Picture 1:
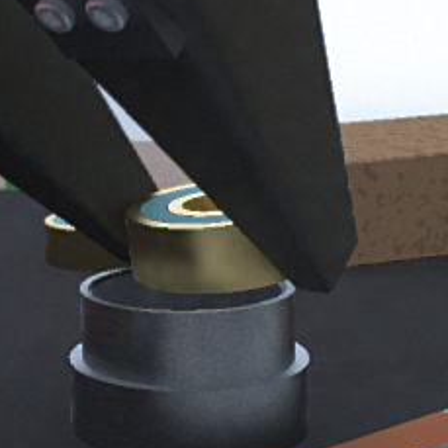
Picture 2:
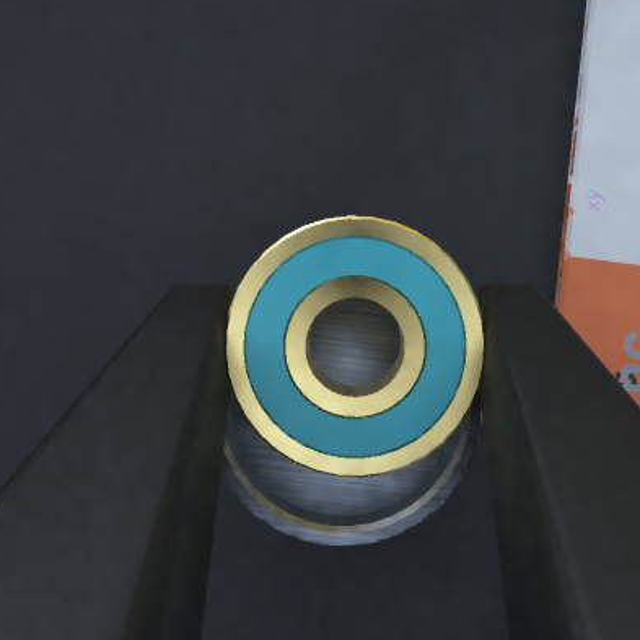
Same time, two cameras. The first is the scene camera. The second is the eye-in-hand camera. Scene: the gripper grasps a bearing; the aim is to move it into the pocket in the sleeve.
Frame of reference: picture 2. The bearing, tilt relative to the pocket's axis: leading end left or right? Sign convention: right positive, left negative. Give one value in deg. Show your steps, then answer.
Leading end at (355, 340)
10 mm back along its center line: (355, 347)
If it were straight, that would be at (356, 336)
The difference has a component of 1.6 px left
At about 9.12 px/mm, that's 1.6 / 9.12 = 0.2 mm
Its back end leans asin(0.2 / 10) = 1° that way, so its leading end points right
=> 1
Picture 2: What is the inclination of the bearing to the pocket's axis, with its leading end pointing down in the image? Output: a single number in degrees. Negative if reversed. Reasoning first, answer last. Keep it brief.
Leading end at (355, 340)
10 mm back along its center line: (355, 347)
If it were straight, that would be at (356, 336)
The difference has a component of 10.8 px down in the image
At about 9.13 px/mm, that's 10.8 / 9.13 = 1.2 mm
Its back end leans asin(1.2 / 10) = 7° that way, so its leading end points up in the image
=> -7
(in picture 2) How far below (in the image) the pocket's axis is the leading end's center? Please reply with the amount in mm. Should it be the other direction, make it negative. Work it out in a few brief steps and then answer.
Leading end at (355, 340), pocket at (343, 402)
Gap along the axis ≈ 2.3 mm
Pushed straight in, it lands at (354, 341)
Its miss has a component of 61.6 px up in the image
Scale that way ≈ 8.27 px/mm
Offset = 61.6 / 8.27 = 7.4 mm
=> -7.4
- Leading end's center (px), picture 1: (222, 264)
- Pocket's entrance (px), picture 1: (186, 285)
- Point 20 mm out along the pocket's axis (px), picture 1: (183, 160)
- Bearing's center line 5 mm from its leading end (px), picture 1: (219, 234)
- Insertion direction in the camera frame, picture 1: [0.05, 0.98, 0.18]
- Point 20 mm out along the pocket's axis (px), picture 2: (344, 406)
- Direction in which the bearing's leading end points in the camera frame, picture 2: [0.00, -0.02, 1.00]
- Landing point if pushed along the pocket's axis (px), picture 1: (222, 278)
